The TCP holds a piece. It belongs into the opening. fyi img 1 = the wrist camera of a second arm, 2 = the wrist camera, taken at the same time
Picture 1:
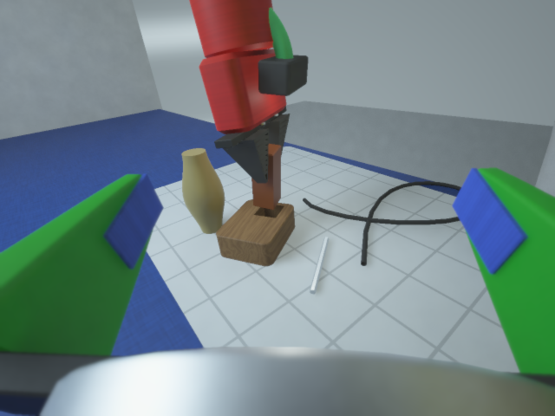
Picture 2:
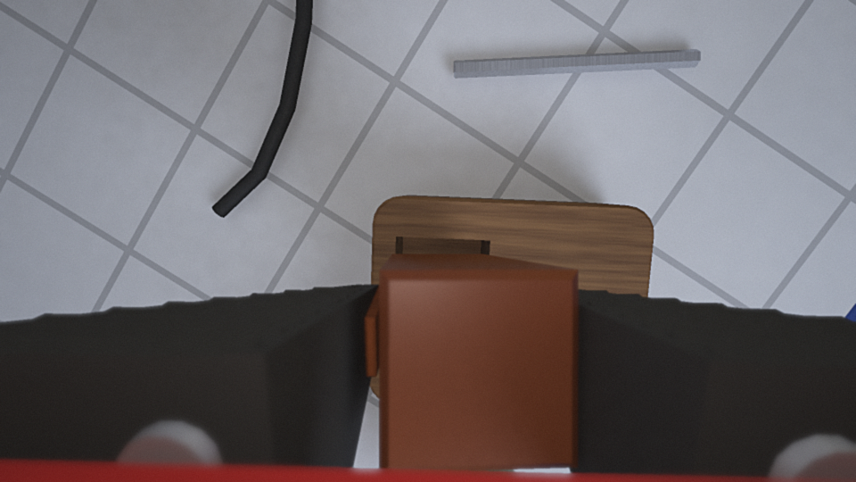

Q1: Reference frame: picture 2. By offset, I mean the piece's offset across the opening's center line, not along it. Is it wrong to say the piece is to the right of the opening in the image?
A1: Yes
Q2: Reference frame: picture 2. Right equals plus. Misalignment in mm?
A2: -1 mm
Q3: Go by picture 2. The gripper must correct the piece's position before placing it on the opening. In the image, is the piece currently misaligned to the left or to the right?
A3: To the left
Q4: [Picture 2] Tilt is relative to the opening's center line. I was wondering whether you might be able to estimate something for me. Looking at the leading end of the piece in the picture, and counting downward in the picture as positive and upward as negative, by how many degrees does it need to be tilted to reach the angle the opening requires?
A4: -6.5°
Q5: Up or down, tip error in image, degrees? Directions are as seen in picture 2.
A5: Down 6.5°
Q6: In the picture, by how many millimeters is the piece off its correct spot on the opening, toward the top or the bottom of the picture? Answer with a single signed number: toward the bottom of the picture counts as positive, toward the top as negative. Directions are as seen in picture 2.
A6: +2 mm
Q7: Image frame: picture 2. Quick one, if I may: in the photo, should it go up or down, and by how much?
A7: Up, 2 mm
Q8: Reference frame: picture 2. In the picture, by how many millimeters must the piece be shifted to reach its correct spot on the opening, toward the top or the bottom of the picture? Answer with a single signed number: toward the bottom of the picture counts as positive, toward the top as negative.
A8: -2 mm
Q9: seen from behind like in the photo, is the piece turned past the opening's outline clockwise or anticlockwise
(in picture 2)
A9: anticlockwise
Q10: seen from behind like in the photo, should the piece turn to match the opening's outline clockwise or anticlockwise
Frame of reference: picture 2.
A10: clockwise
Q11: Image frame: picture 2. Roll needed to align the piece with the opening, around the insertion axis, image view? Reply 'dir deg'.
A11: cw 2.1
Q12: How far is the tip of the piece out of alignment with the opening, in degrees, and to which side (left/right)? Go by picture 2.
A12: 4.9 degrees, left
